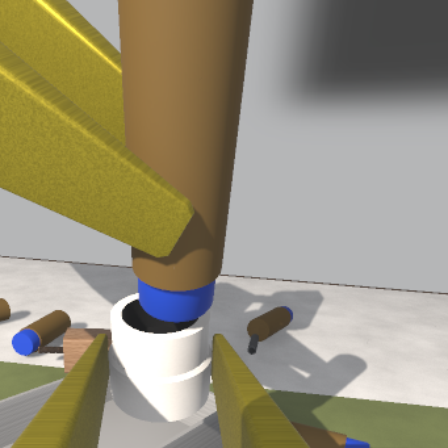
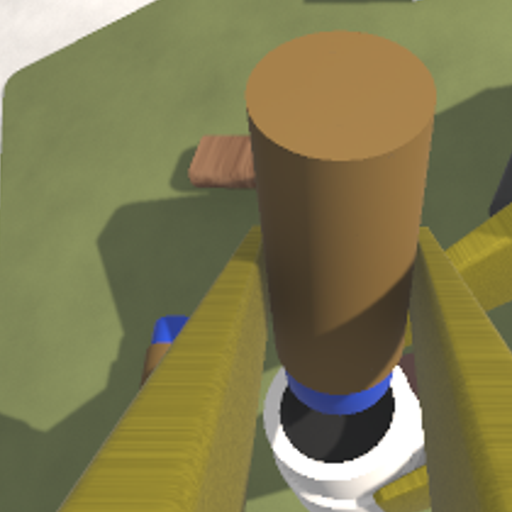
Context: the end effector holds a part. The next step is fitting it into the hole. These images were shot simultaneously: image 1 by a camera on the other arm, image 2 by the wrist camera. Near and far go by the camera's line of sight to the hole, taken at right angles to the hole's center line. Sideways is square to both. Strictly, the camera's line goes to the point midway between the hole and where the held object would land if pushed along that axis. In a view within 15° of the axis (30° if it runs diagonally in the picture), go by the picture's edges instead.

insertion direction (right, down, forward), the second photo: [0.16, 0.53, 0.83]
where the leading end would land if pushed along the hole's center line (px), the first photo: (175, 318)
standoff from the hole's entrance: 6.4 mm
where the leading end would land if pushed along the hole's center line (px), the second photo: (344, 381)
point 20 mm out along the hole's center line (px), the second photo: (318, 363)
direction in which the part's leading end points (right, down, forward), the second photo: [0.00, 0.59, 0.81]
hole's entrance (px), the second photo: (336, 406)

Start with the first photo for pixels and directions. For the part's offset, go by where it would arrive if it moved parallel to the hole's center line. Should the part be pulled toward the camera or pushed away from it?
pushed

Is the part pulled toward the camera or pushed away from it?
pulled
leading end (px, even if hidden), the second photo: (339, 367)
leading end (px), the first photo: (175, 299)
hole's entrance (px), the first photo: (160, 313)
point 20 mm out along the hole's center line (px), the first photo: (160, 248)
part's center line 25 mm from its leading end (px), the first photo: (178, 217)
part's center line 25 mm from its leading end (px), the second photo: (339, 296)

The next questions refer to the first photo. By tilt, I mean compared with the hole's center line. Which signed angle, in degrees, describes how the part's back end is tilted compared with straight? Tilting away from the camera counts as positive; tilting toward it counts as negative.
-10°

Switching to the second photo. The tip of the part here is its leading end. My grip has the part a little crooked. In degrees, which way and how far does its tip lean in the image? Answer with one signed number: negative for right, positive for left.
10°

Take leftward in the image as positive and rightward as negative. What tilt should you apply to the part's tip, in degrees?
-10°
